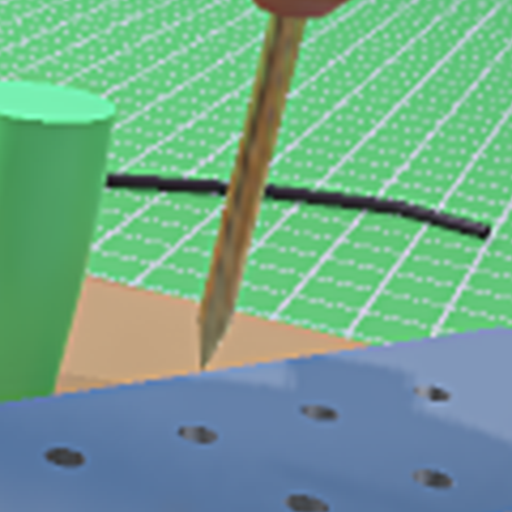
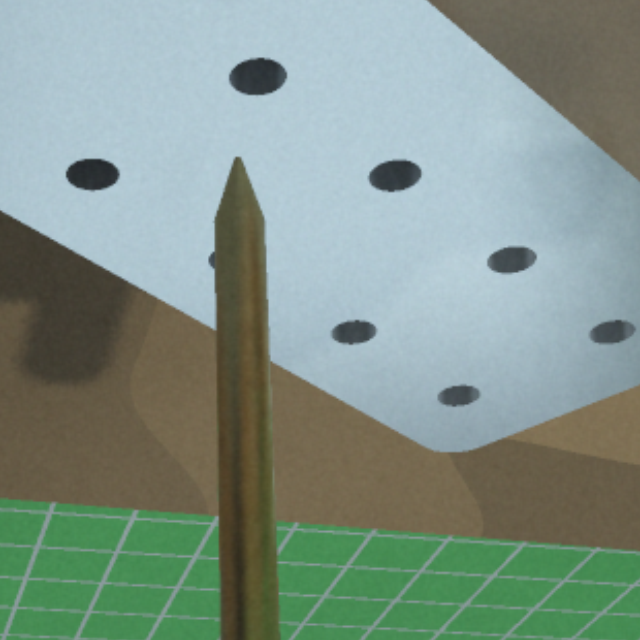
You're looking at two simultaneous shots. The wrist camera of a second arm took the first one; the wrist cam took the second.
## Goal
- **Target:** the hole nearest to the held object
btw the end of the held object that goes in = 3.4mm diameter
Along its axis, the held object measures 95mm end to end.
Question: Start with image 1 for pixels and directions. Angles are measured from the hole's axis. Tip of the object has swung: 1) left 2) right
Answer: 1
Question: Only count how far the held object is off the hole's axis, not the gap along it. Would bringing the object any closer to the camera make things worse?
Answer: Yes
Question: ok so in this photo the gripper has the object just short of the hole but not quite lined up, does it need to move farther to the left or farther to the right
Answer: farther to the right
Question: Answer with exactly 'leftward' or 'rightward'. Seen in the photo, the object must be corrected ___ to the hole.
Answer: rightward
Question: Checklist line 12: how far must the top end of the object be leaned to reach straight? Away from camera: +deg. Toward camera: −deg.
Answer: 2°
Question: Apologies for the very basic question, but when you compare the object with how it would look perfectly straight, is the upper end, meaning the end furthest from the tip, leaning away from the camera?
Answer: No
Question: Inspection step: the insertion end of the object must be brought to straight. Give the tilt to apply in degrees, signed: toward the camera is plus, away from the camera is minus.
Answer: 2°
